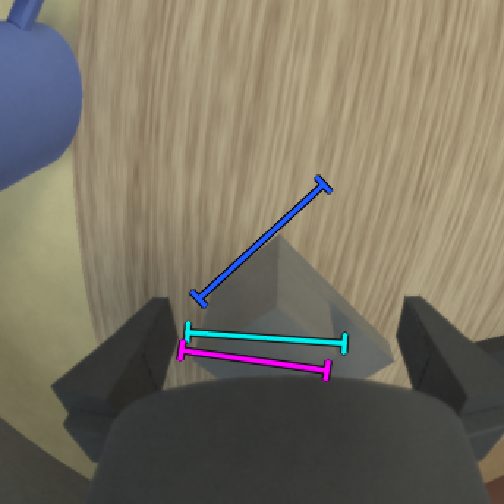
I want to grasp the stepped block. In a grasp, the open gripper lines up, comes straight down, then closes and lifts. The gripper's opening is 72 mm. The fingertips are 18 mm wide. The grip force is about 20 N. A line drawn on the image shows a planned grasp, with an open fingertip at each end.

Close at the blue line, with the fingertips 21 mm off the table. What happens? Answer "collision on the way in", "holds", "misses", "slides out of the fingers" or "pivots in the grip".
collision on the way in
